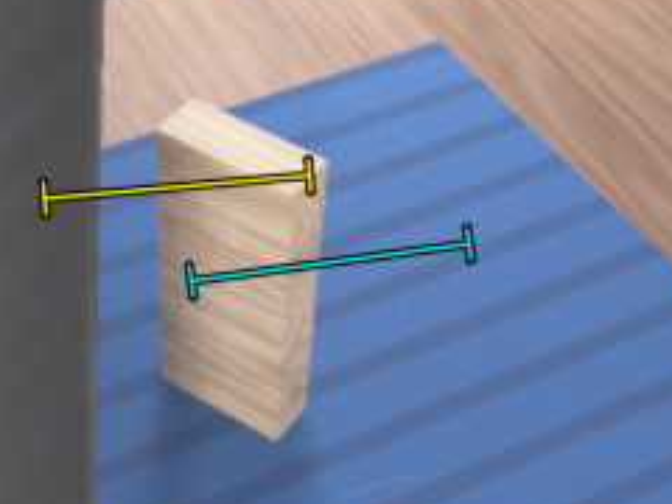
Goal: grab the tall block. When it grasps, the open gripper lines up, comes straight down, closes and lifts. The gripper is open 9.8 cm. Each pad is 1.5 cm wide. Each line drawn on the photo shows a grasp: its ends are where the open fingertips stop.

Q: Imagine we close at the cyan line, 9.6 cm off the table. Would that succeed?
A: No.
